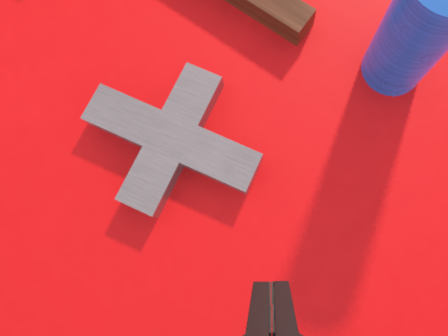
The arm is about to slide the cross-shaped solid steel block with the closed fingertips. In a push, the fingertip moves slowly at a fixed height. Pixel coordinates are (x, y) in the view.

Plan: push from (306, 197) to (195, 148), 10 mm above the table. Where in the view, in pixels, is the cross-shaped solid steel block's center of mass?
(172, 138)

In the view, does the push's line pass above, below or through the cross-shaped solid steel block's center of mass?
Through it

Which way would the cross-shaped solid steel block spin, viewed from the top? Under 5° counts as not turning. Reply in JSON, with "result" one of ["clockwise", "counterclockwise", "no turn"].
{"result": "no turn"}
